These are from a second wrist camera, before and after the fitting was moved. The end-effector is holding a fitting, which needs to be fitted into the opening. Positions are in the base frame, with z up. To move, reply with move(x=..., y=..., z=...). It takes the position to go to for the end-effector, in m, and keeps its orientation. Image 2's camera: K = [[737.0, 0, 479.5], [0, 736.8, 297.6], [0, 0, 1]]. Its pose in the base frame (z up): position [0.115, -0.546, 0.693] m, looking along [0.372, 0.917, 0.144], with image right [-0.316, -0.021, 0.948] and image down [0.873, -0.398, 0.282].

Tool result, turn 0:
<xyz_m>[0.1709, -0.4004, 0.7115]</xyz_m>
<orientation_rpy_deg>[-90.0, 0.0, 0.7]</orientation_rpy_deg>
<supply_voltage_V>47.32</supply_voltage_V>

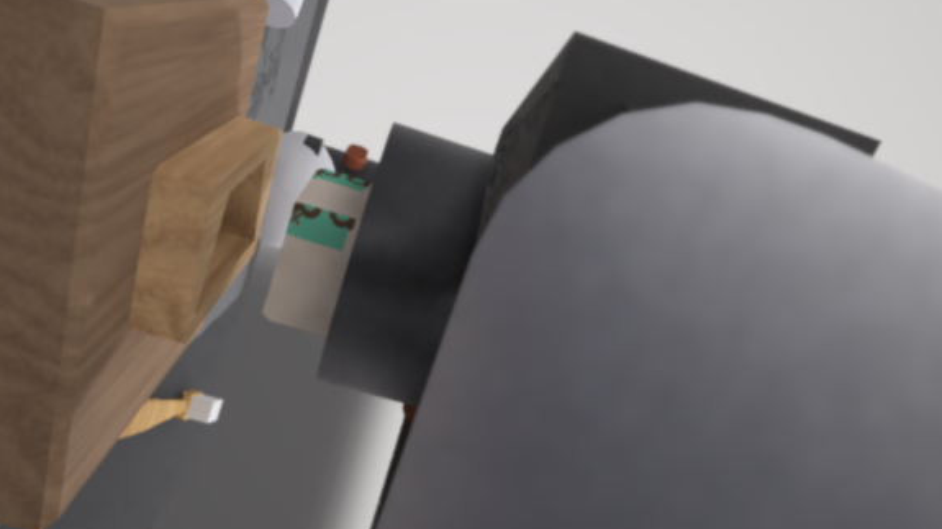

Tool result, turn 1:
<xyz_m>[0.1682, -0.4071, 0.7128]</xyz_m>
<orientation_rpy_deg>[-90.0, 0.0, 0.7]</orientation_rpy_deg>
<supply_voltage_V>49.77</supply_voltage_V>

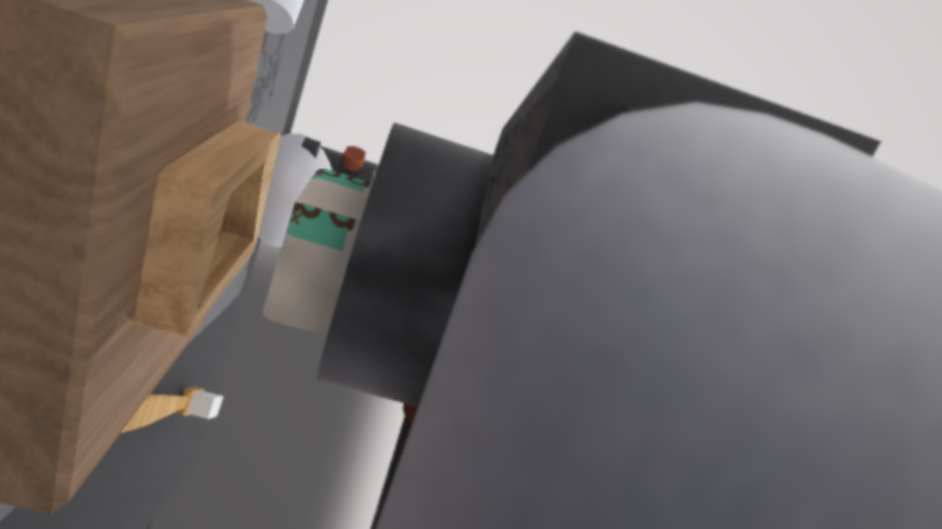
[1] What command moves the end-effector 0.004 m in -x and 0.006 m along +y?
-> move(x=0.1642, y=-0.4011, z=0.7128)
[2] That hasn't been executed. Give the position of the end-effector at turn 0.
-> [0.1709, -0.4004, 0.7115]
